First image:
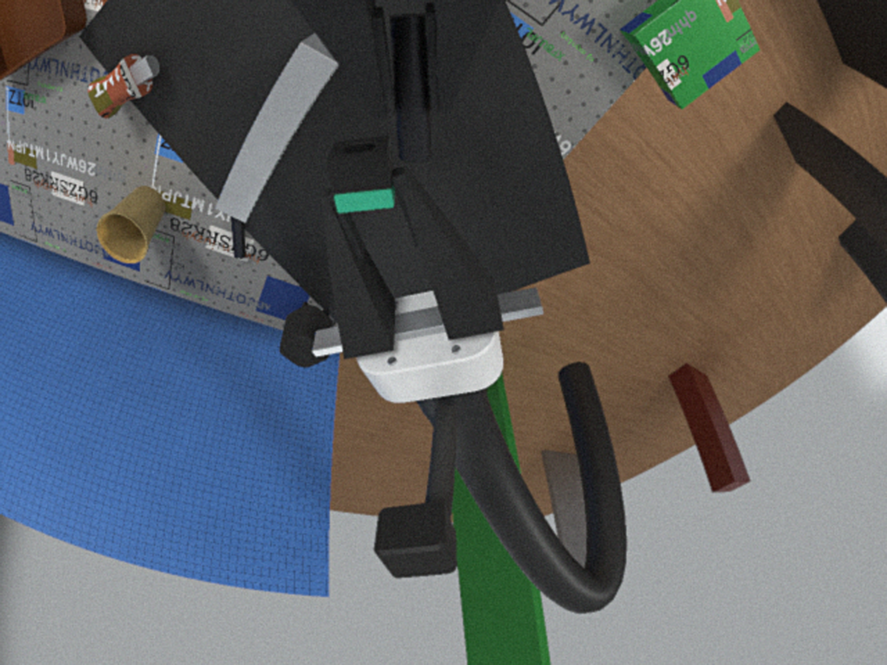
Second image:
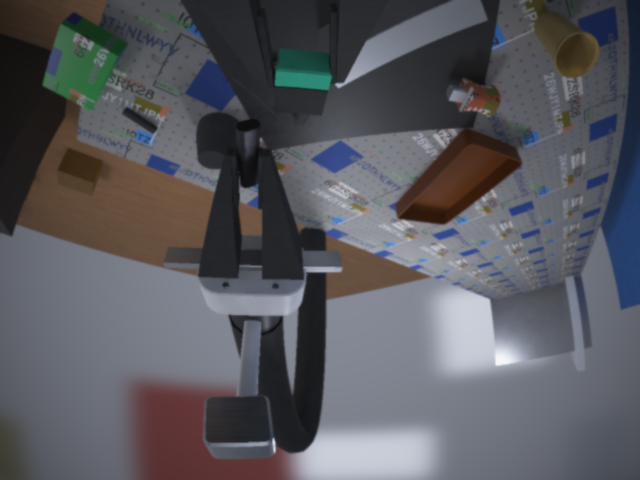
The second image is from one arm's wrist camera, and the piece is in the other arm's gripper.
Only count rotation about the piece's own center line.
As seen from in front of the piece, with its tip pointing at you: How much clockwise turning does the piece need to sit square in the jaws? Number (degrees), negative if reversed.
22

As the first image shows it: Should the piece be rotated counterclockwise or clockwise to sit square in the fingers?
counterclockwise

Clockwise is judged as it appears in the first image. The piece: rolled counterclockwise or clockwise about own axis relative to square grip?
clockwise

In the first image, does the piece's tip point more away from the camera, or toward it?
away
